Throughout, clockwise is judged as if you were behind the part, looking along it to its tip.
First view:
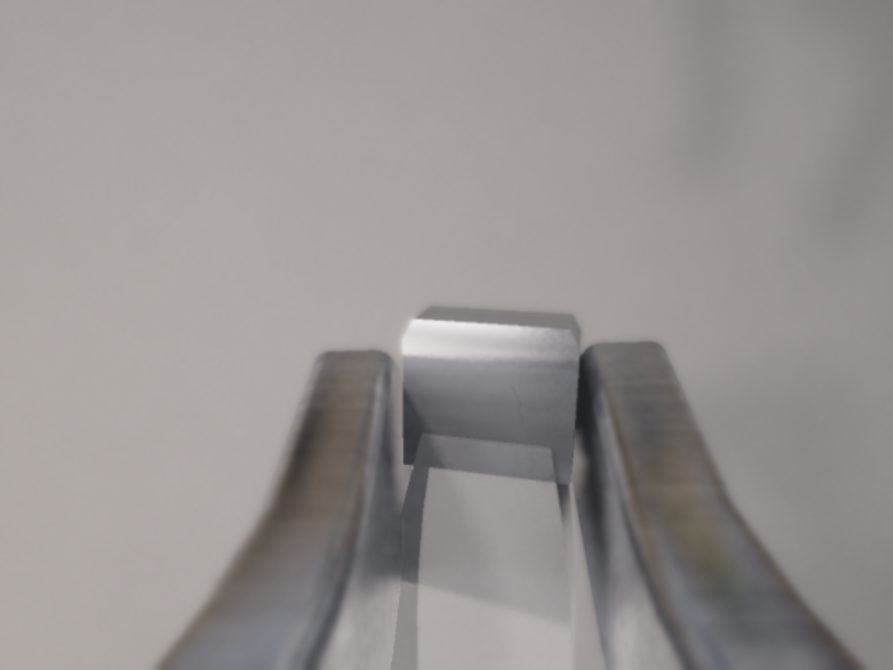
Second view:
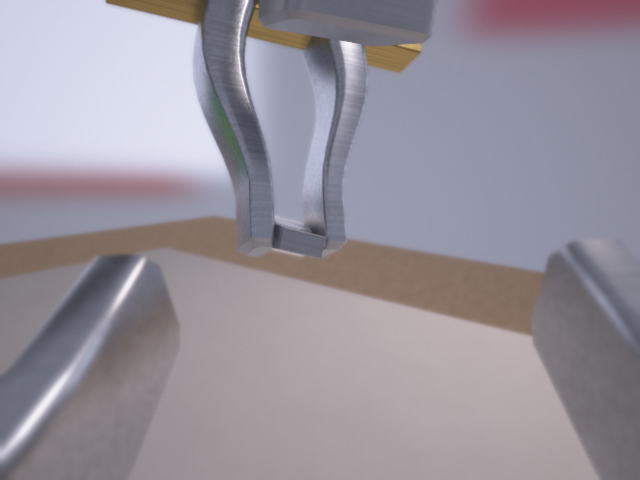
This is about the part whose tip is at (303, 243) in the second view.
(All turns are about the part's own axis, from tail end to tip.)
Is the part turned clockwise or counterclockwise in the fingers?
counterclockwise
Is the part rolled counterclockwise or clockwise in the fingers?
counterclockwise
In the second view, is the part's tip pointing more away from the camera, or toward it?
toward
